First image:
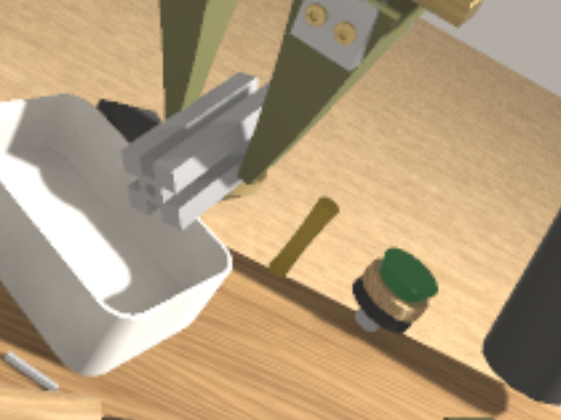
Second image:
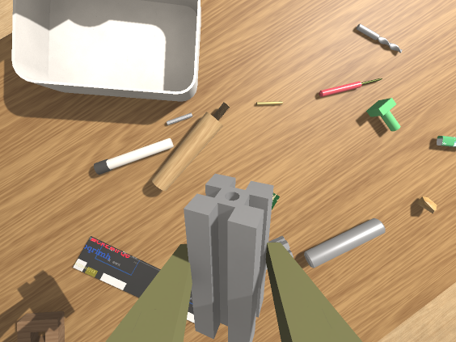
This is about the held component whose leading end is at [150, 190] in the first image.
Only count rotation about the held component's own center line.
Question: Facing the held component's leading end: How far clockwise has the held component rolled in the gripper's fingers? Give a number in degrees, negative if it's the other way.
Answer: -22

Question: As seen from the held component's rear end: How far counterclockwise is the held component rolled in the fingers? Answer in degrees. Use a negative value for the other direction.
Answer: -22

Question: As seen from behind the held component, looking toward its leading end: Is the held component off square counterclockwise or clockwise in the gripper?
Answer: Clockwise
